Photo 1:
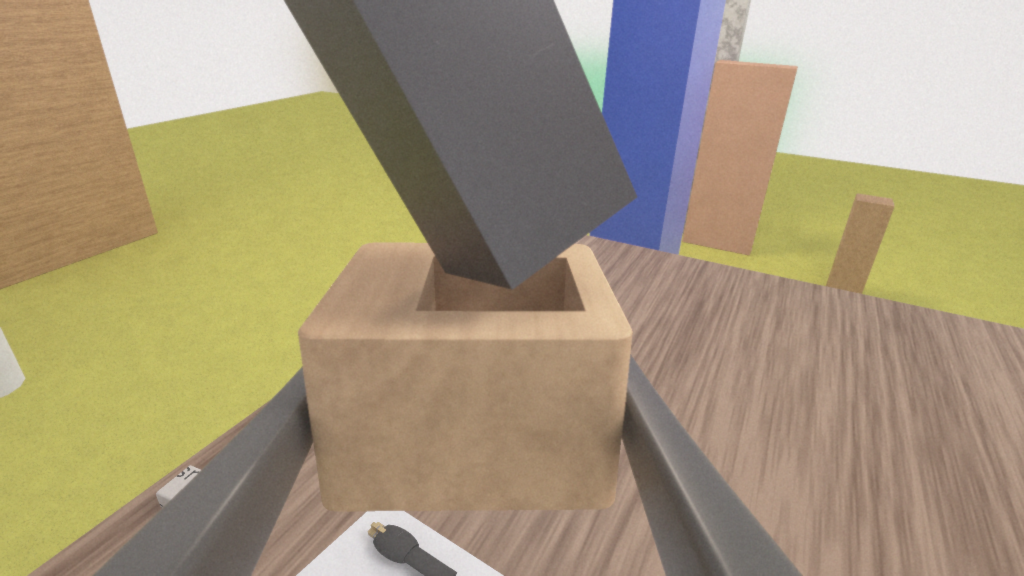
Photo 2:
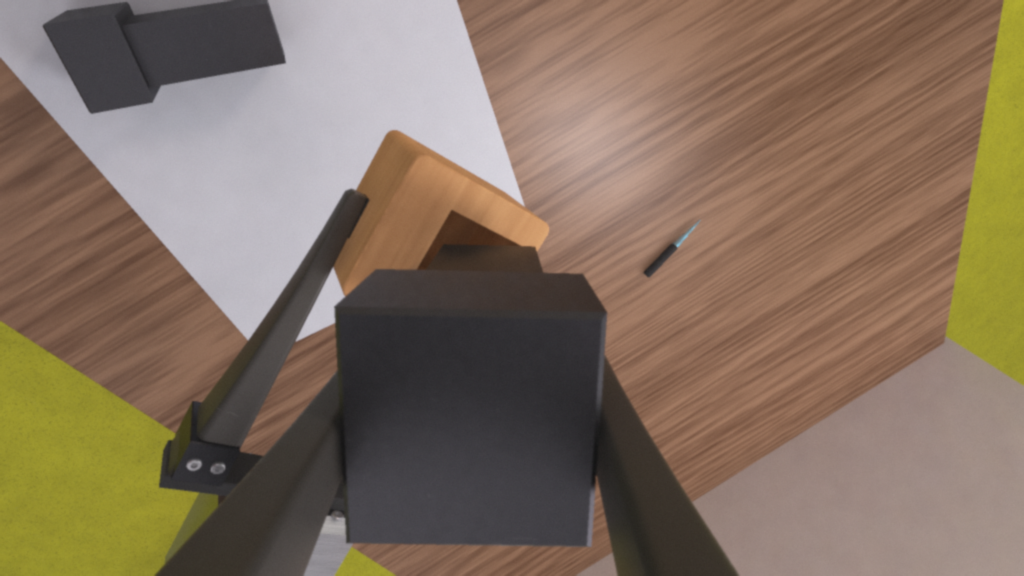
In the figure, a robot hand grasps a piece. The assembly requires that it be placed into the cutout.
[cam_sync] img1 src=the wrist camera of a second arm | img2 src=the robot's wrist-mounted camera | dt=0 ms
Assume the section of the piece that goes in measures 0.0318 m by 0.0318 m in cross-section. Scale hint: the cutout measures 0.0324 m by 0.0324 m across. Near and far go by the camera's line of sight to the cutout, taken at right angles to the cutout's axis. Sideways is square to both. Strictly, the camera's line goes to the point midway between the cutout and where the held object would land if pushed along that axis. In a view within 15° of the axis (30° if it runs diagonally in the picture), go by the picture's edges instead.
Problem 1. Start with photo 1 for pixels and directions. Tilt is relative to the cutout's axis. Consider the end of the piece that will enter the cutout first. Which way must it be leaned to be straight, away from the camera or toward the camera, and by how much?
Toward the camera, 2°

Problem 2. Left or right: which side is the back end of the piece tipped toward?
Left

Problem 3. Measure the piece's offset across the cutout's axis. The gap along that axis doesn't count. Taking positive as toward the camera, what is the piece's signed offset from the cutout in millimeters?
+1 mm

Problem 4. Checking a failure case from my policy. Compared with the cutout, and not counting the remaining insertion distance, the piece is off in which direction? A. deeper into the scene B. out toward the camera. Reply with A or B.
B

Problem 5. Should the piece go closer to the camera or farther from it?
Farther

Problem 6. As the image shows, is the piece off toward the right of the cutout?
Yes
